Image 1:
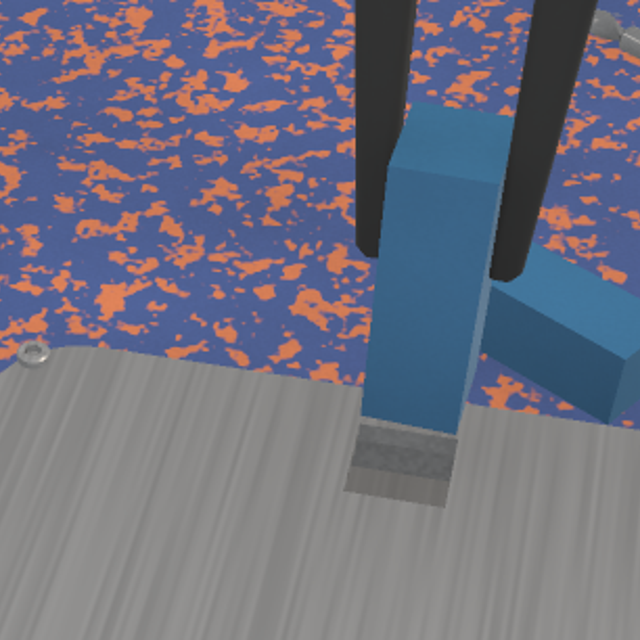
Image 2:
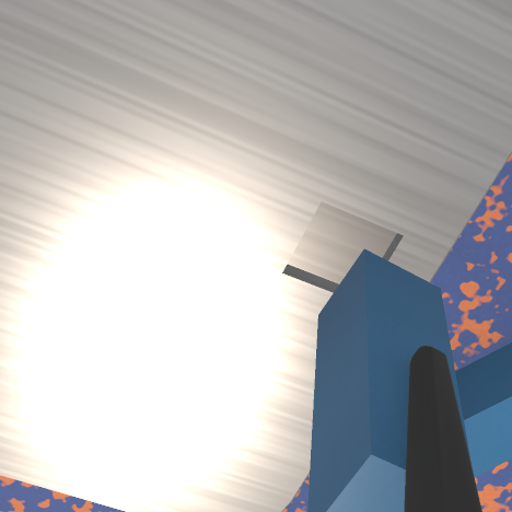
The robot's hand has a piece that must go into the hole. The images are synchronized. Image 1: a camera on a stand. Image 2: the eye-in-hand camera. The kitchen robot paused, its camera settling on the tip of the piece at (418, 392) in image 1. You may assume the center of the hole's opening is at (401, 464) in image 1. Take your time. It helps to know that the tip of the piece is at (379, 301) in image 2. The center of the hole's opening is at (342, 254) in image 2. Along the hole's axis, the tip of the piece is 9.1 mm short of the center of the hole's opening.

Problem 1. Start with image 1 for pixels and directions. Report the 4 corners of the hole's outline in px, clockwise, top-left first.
(359, 423), (458, 439), (445, 508), (343, 490)
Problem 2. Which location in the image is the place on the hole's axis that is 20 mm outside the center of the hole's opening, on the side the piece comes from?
(417, 364)
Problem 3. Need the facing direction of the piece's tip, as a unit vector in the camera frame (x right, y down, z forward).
[0.07, 0.62, 0.78]
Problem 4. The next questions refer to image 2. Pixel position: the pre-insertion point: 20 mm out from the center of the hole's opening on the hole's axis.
(347, 326)
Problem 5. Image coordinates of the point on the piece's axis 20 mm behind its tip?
(383, 380)
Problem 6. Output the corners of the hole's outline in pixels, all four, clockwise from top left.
(321, 201), (403, 235), (362, 304), (282, 273)
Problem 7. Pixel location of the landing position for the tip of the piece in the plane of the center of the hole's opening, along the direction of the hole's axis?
(375, 270)
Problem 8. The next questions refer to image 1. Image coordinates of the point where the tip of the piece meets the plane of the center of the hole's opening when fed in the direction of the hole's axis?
(411, 436)
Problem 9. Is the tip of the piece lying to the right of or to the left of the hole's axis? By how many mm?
1 mm right
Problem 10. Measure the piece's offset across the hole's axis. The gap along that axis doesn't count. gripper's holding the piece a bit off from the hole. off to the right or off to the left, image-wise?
to the right
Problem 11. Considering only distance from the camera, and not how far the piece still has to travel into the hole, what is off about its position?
It is too far from the camera
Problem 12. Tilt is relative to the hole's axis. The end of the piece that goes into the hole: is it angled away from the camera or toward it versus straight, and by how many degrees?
Away from the camera, 3°
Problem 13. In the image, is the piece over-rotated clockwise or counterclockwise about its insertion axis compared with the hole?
clockwise
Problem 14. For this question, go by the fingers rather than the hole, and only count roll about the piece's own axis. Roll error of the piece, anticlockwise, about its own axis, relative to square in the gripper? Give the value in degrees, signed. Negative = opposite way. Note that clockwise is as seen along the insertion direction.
0
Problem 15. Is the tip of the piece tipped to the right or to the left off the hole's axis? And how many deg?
1° right
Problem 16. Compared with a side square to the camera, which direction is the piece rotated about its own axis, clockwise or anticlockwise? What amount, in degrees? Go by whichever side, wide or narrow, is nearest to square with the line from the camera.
7° clockwise
